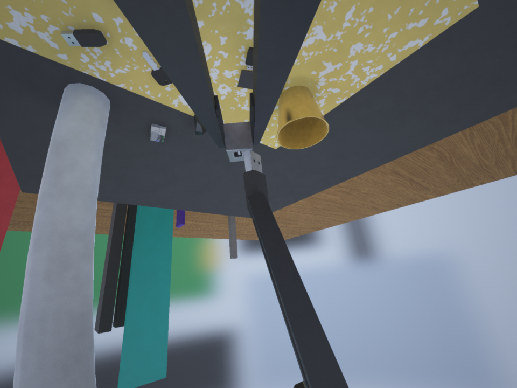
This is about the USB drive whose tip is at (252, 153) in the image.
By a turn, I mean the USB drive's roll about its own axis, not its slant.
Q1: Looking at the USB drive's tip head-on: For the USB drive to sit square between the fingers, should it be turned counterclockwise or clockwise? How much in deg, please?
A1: counterclockwise, 31.3°
